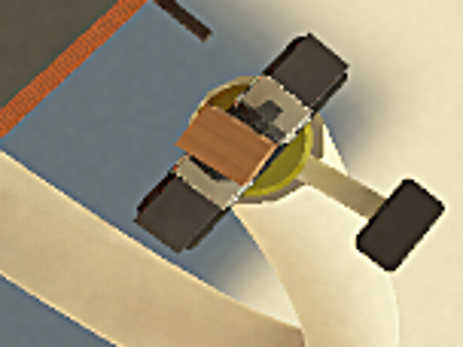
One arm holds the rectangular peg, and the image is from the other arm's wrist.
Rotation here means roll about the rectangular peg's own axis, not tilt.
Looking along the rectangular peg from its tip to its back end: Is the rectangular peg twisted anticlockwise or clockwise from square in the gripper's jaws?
anticlockwise

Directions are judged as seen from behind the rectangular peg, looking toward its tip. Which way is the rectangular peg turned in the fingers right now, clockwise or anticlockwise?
clockwise
